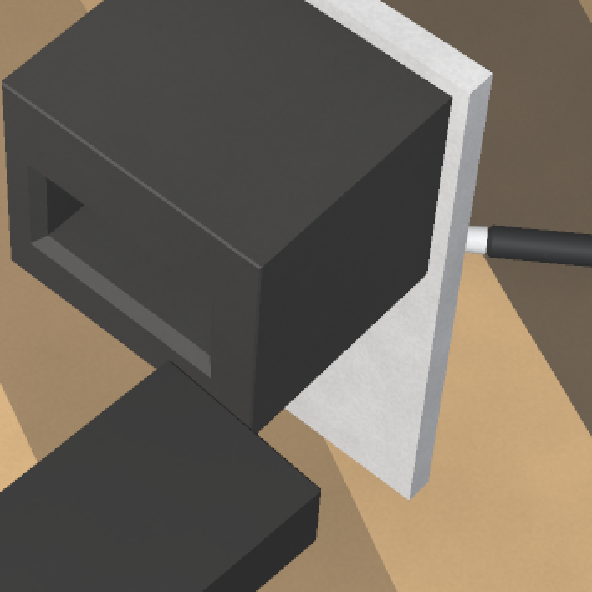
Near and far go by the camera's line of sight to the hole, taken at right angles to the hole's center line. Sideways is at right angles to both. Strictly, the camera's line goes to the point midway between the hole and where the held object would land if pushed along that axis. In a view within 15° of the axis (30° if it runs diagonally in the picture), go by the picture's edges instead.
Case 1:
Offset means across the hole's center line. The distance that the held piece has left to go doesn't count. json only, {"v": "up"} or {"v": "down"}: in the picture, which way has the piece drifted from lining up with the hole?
{"v": "down"}

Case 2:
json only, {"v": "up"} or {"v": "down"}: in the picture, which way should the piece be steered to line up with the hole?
{"v": "up"}

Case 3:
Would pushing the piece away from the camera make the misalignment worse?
No

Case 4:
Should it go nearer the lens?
No

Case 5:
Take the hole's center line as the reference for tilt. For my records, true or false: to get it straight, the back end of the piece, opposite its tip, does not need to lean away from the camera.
True

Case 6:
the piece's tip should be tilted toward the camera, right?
no

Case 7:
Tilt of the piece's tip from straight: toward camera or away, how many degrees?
Toward, 2°

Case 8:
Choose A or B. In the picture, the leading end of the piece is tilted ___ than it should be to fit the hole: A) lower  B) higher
A

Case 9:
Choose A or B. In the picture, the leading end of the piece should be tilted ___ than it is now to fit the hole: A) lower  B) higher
B

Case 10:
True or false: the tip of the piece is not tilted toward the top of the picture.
True
